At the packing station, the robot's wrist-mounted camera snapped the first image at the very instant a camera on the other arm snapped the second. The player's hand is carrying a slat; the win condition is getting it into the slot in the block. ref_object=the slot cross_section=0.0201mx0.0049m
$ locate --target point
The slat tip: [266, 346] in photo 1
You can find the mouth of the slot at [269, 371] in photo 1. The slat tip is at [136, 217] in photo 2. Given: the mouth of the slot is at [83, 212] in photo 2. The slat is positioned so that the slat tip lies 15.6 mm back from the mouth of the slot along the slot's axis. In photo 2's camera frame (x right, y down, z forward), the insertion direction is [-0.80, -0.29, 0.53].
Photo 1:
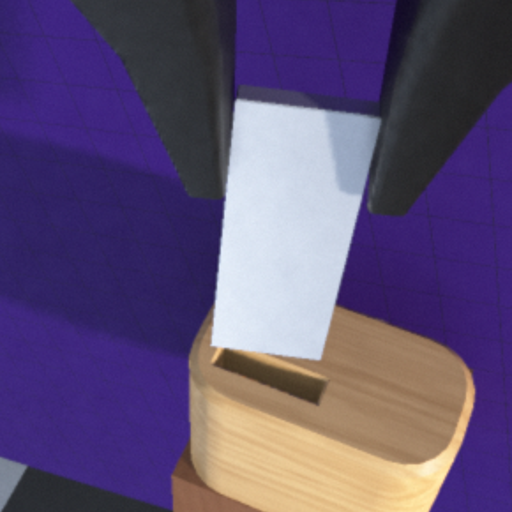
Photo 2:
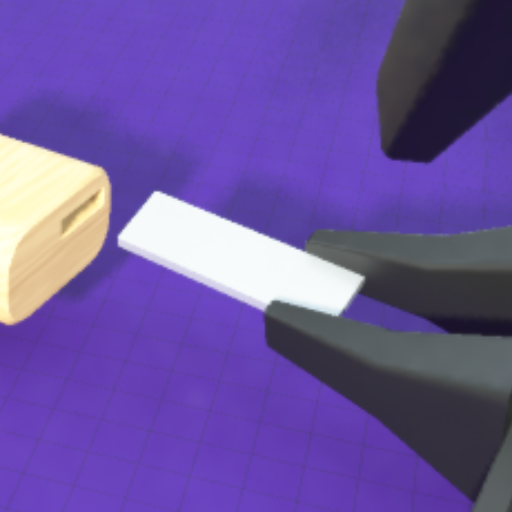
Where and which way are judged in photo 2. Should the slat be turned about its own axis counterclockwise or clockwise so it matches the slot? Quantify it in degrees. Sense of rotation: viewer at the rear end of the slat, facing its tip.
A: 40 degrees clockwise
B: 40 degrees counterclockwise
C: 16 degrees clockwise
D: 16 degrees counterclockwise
C
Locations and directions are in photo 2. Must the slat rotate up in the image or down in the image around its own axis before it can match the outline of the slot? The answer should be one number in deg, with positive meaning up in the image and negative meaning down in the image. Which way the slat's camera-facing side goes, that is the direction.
16
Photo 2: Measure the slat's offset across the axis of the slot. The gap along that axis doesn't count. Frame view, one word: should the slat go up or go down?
down
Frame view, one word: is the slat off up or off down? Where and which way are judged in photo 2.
up
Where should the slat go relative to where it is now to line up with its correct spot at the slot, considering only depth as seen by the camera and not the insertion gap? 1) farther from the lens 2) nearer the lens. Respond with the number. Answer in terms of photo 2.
1
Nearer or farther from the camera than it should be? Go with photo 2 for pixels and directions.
nearer
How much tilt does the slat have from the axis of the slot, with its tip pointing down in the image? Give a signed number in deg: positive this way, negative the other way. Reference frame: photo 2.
-4
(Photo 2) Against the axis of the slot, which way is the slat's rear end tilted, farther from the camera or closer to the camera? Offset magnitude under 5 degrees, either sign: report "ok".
ok
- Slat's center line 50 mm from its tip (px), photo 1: [303, 133]
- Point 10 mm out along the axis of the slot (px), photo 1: [273, 343]
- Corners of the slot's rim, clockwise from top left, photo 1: [224, 341], [326, 380], [317, 402], [213, 362]
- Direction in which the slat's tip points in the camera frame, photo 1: [-0.05, 0.63, 0.78]
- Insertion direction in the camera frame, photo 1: [-0.01, 0.58, 0.81]
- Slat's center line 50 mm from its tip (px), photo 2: [322, 297]
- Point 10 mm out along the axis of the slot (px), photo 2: [116, 224]
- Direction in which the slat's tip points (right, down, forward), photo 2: [-0.79, -0.35, 0.51]
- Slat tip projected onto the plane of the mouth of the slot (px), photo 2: [83, 199]
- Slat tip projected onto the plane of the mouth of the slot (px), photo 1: [261, 389]
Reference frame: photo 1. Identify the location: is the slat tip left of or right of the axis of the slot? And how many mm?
Left, 1 mm
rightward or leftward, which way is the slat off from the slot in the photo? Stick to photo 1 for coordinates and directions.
leftward
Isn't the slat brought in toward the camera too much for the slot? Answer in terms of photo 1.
Yes
